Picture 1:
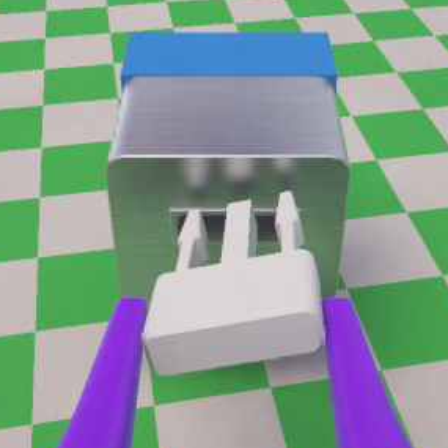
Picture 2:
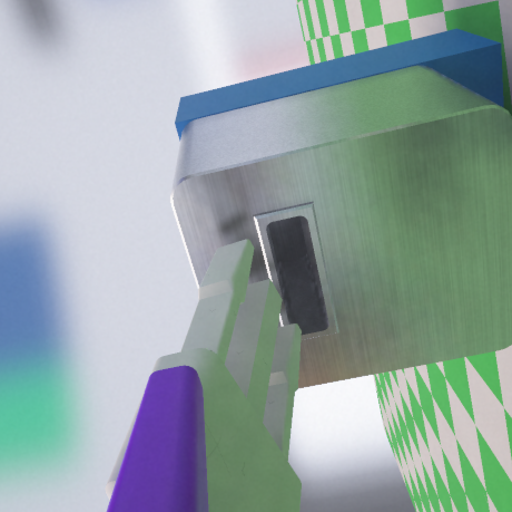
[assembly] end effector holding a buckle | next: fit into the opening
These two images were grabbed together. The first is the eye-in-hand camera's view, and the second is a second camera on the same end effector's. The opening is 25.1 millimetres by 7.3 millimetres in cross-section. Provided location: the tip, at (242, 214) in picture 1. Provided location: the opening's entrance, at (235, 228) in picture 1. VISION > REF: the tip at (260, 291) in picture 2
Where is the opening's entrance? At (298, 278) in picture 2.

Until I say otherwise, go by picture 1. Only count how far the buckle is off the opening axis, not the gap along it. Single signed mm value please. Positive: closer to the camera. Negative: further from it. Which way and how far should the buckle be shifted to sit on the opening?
-7.1
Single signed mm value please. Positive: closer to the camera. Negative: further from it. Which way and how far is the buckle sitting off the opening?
7.1
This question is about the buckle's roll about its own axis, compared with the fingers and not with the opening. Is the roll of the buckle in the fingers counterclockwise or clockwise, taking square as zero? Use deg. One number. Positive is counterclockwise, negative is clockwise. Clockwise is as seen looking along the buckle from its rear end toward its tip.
13
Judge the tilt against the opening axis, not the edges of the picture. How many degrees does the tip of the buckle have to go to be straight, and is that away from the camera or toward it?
13°, toward the camera
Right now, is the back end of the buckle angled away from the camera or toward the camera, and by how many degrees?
Toward the camera, 13 degrees
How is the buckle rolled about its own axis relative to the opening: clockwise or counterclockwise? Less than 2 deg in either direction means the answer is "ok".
counterclockwise
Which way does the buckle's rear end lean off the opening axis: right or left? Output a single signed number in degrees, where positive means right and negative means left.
-3
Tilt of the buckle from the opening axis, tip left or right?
right
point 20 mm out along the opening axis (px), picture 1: (235, 296)
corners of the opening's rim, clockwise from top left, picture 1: (176, 215), (294, 215), (292, 241), (177, 241)
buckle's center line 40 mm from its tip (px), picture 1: (233, 328)
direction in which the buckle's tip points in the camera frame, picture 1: [0.05, -0.39, 0.92]
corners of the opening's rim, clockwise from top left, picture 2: (264, 223), (306, 214), (330, 329), (292, 336)
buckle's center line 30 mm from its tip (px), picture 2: (226, 447)
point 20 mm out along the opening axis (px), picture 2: (318, 356)
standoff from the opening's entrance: 3.6 mm
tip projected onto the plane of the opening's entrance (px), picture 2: (258, 279)
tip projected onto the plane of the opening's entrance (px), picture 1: (242, 203)
